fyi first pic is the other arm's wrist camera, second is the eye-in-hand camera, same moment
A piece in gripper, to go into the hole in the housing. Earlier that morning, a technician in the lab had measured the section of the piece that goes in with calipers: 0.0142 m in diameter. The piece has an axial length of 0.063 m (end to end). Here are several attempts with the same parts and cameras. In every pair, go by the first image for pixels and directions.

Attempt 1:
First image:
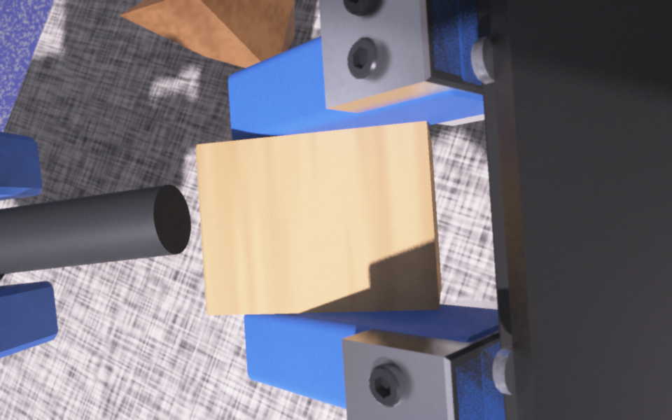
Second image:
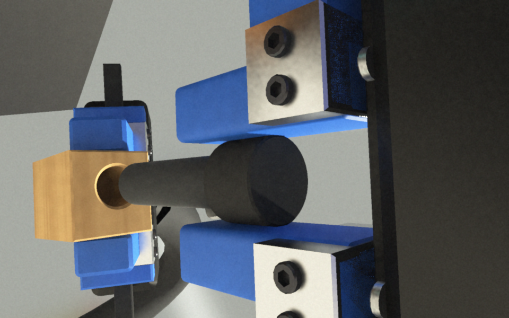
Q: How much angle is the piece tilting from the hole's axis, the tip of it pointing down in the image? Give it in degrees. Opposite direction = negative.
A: -3
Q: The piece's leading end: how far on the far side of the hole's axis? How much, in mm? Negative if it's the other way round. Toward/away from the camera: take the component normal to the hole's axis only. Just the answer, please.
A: -2
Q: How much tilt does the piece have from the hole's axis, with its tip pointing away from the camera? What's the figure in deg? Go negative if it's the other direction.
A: 0
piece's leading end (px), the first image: [173, 219]
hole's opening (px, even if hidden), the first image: [228, 215]
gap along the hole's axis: 11 mm

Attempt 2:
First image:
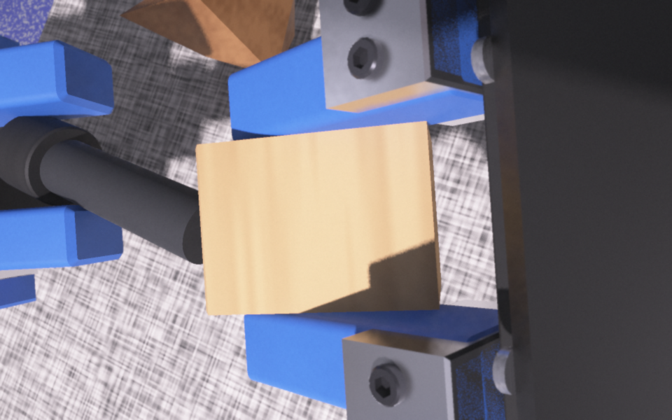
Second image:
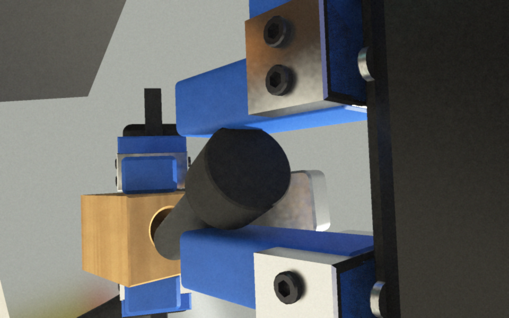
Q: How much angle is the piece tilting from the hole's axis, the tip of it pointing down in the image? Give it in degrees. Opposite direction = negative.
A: +22
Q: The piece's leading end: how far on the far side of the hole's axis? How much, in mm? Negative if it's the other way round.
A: +2
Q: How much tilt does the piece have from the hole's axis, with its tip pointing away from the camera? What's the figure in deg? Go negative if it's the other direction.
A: -16
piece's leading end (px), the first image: [209, 232]
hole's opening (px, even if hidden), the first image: [228, 215]
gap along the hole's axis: 5 mm

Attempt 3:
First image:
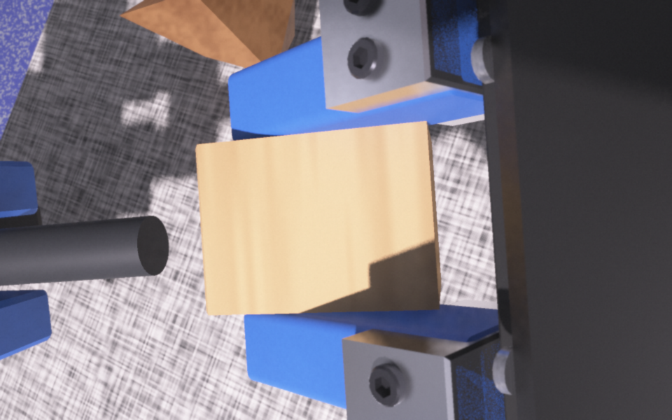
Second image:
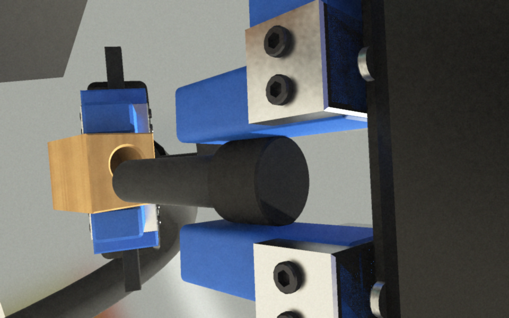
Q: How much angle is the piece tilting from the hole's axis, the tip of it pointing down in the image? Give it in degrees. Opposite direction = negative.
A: -1
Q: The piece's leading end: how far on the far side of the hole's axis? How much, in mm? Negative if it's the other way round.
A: +13
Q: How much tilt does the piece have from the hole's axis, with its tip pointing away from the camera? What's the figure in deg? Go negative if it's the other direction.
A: +2
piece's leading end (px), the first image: [154, 245]
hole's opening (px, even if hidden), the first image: [228, 215]
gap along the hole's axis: 25 mm

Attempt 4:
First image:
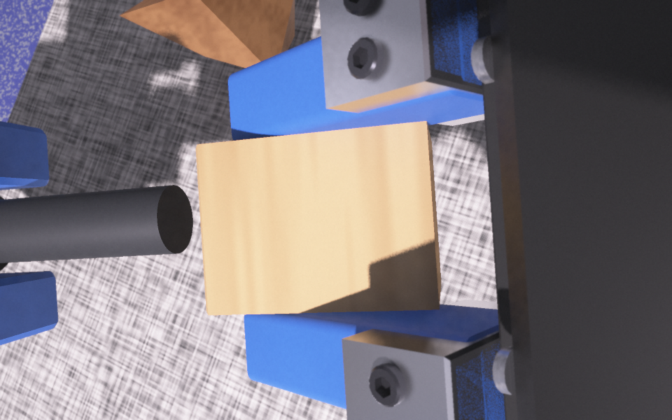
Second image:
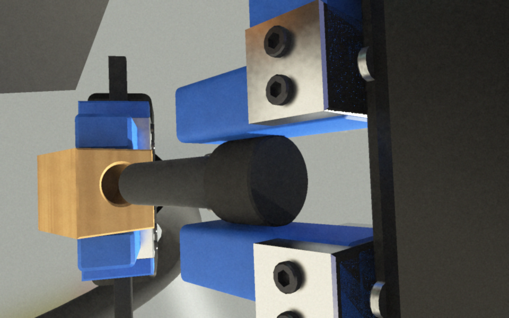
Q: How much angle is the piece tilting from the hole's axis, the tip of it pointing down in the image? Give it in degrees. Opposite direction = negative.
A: 0
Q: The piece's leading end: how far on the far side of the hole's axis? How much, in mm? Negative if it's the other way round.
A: 0
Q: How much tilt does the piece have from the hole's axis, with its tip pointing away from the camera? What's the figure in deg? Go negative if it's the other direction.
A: 0
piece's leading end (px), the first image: [176, 219]
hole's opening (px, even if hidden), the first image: [228, 215]
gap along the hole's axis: 12 mm

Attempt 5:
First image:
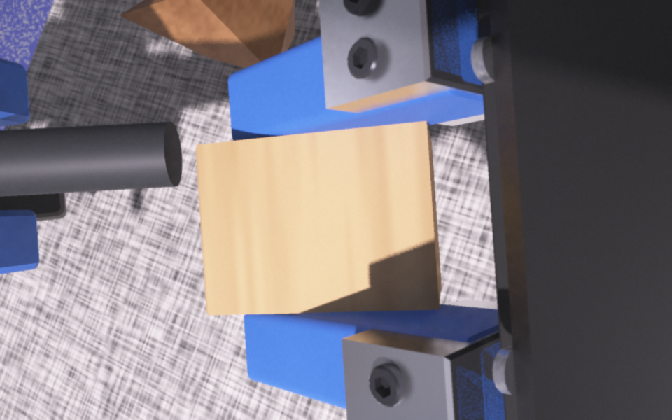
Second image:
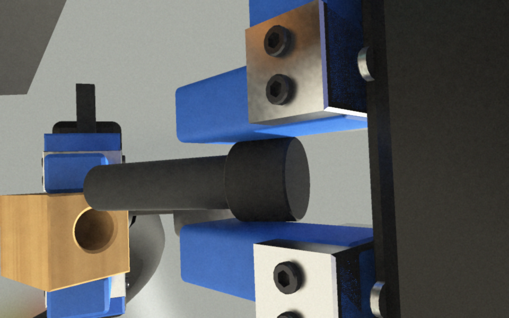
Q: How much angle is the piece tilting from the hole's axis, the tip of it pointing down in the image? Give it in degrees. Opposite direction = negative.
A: +2
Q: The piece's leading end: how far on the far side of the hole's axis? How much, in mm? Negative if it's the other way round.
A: +7
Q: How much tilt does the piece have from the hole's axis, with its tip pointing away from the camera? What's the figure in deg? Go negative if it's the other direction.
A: +14
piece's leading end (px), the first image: [173, 154]
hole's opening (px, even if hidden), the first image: [228, 215]
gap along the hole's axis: 15 mm

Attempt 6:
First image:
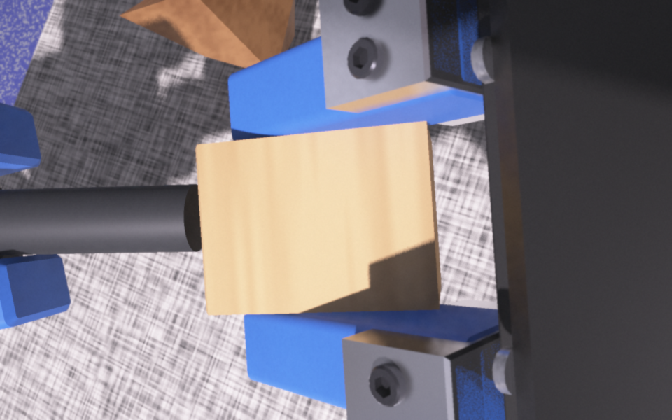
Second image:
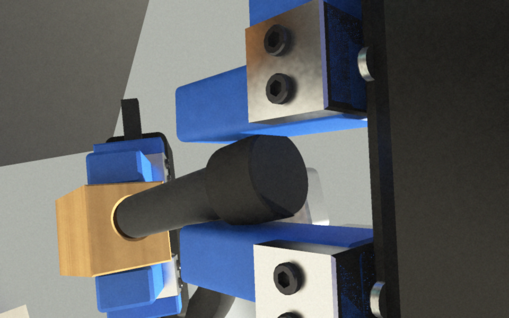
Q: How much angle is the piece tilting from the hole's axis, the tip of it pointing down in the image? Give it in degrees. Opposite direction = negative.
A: +3
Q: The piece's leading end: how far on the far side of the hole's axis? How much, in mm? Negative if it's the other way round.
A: +3
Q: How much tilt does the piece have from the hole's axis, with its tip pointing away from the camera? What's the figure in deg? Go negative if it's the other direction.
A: +7
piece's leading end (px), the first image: [196, 217]
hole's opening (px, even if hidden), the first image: [228, 215]
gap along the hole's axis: 8 mm
